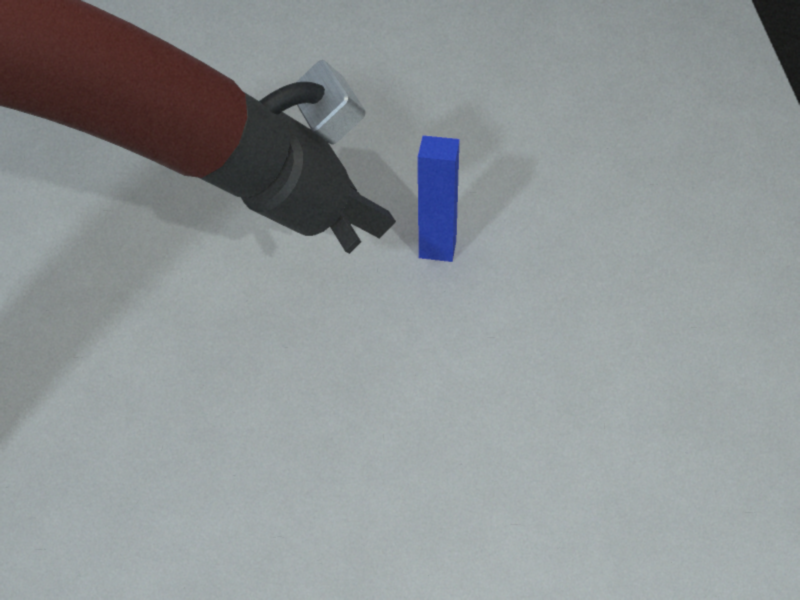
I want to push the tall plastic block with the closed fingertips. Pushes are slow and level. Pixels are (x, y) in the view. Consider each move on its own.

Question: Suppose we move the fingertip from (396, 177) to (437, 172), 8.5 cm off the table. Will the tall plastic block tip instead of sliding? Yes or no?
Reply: Yes

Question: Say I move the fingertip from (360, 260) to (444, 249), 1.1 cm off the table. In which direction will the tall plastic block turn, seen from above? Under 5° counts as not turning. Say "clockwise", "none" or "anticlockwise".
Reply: anticlockwise
